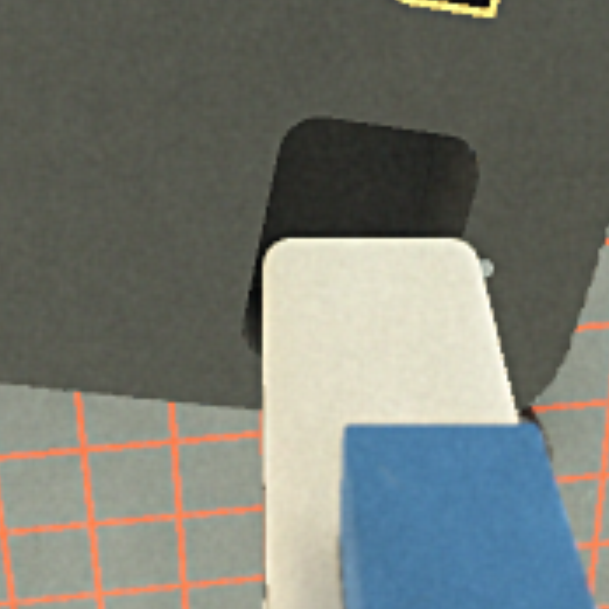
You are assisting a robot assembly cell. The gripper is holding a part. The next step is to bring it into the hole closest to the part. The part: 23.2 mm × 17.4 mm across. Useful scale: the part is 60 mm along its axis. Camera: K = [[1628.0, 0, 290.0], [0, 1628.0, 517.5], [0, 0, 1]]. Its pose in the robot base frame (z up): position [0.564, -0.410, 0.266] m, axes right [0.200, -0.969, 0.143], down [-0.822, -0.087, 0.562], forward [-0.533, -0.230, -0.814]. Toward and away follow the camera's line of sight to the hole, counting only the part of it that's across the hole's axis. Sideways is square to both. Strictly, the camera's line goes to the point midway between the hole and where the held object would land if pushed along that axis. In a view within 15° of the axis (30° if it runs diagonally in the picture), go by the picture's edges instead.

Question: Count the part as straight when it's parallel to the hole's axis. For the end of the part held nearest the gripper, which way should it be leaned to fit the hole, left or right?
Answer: right
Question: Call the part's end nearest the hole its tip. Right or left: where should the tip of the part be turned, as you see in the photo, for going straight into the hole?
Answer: left
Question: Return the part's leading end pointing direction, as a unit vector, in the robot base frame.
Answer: [0.05, -0.11, -0.99]
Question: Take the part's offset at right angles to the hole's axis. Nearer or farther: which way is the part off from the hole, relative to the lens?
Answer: Nearer
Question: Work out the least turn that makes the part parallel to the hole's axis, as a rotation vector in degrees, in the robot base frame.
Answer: [6, 3, 0]
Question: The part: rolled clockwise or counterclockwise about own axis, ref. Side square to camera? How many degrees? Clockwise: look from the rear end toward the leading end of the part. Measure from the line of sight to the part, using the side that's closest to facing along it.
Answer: clockwise, 8°
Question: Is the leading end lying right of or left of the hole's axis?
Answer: left
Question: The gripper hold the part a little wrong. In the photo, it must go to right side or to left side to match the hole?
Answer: Right side
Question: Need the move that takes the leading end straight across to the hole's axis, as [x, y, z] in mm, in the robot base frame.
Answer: [-0.3, -3.7, 0.0]
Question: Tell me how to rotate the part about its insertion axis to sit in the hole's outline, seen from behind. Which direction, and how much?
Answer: Clockwise, 11 degrees
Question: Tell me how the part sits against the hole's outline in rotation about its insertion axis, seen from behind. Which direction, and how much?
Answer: Counterclockwise, 11 degrees
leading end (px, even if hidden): [365, 356]
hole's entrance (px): [359, 251]
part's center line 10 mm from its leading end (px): [372, 421]
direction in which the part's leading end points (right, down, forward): [-0.02, -0.59, 0.81]
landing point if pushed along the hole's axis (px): [323, 243]
